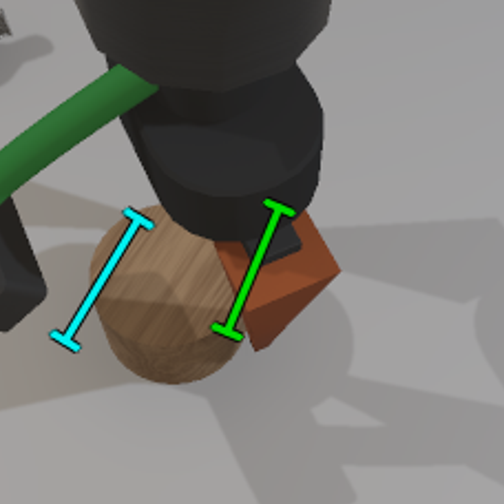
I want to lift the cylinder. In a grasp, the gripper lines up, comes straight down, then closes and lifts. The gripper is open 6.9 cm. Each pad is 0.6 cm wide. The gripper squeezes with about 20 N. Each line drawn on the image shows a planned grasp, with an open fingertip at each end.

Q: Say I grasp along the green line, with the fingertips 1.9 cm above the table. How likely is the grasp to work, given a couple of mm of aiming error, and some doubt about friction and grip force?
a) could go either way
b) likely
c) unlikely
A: c
